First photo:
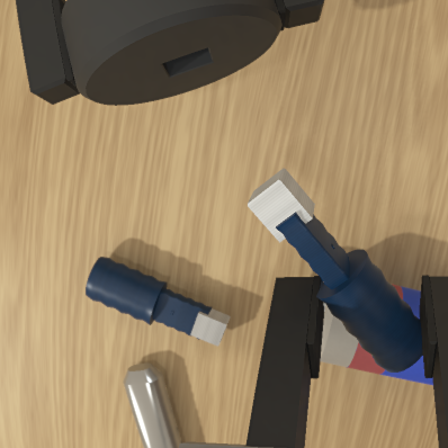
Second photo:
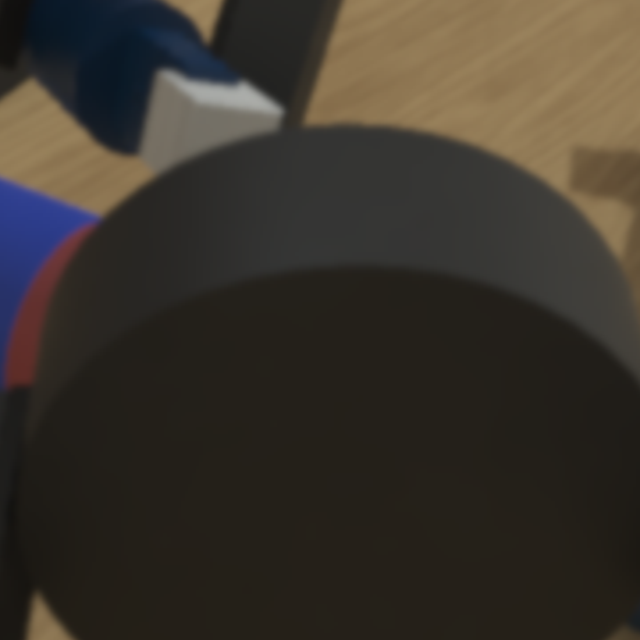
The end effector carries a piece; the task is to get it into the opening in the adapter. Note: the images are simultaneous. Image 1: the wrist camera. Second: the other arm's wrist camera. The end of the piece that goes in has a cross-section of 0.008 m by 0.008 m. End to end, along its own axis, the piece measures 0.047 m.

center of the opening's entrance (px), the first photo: (188, 63)
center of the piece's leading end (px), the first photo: (265, 185)
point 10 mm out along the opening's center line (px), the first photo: (202, 108)
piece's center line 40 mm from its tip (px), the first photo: (387, 328)
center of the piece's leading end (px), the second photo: (229, 151)
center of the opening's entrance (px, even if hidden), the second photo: (323, 374)
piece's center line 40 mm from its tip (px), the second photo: (94, 39)
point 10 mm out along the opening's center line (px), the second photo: (319, 286)
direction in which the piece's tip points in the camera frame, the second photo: [0.39, 0.45, -0.80]
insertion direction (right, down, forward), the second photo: [0.02, 0.69, -0.73]
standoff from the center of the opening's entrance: 28 mm
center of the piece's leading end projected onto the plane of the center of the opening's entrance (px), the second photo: (222, 374)
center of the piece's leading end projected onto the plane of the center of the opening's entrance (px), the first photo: (222, 51)
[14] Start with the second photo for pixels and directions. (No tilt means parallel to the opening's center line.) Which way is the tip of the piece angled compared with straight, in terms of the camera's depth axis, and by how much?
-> Toward the camera, 14°
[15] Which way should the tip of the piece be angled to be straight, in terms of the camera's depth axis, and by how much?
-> Away from the camera, 14°
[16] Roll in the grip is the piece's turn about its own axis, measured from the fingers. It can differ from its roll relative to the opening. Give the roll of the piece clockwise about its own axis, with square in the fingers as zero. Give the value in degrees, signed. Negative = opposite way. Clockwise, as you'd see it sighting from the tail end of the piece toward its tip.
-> 3
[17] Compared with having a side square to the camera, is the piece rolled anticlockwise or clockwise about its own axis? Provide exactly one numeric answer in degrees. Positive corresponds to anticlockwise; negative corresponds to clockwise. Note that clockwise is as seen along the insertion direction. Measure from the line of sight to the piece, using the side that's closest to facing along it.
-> -30
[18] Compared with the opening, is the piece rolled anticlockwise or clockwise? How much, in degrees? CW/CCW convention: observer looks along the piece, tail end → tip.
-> anticlockwise, 18°
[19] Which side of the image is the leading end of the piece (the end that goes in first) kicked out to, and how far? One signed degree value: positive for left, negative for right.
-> -22°
